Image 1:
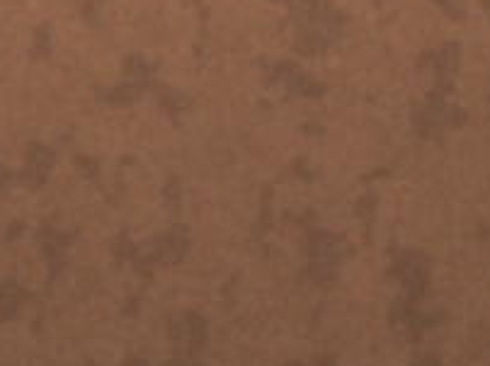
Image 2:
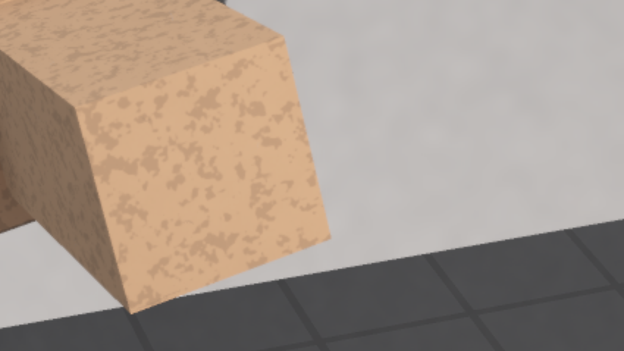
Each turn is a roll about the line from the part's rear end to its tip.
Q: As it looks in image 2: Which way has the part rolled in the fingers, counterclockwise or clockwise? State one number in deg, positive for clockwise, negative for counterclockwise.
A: -15
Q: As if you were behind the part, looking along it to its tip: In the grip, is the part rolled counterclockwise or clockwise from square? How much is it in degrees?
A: Clockwise, 15°
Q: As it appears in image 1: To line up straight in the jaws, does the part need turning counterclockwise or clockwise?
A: Counterclockwise
